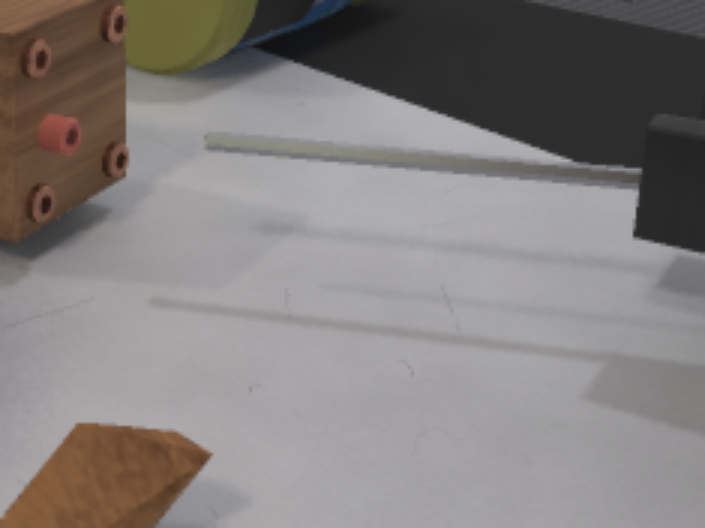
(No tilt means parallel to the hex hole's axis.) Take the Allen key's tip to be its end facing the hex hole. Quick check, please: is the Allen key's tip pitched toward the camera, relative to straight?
Yes

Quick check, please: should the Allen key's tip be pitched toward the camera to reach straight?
No

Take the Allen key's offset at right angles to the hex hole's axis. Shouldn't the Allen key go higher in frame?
No

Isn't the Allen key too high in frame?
Yes

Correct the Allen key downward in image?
Yes

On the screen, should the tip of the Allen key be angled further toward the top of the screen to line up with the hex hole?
Yes

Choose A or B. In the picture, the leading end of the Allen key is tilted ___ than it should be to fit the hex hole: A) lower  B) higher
A

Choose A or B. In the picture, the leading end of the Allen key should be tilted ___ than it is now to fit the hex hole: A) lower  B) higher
B

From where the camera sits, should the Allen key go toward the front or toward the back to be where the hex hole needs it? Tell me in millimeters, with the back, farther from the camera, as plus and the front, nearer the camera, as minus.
-4.4 mm
